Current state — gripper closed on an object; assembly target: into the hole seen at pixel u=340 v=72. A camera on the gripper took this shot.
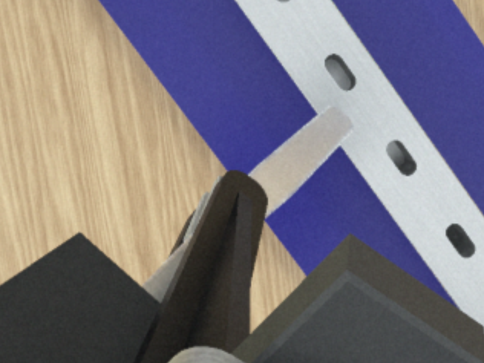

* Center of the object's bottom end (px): (342, 116)
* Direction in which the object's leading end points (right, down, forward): [0.24, -0.34, 0.91]
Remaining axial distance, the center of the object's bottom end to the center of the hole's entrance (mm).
Can't tell exactly from nearly end-on: about 10 to 37 mm. A side view would settle it.
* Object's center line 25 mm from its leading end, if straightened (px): (346, 118)
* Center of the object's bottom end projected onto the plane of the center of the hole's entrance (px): (339, 114)
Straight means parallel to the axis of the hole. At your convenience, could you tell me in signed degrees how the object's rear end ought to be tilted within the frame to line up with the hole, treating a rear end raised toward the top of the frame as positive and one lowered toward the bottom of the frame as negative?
+13°
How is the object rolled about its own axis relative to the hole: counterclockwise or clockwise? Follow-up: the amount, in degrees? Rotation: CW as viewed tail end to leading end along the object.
Counterclockwise, 12°
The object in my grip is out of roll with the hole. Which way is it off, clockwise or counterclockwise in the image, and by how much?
Counterclockwise, by 12°.
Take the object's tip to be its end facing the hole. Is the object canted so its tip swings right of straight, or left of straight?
Right
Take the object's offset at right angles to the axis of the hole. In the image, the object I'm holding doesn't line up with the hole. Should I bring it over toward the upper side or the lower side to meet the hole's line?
upper
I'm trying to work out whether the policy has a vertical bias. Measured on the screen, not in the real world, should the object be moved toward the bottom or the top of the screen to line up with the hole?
Top
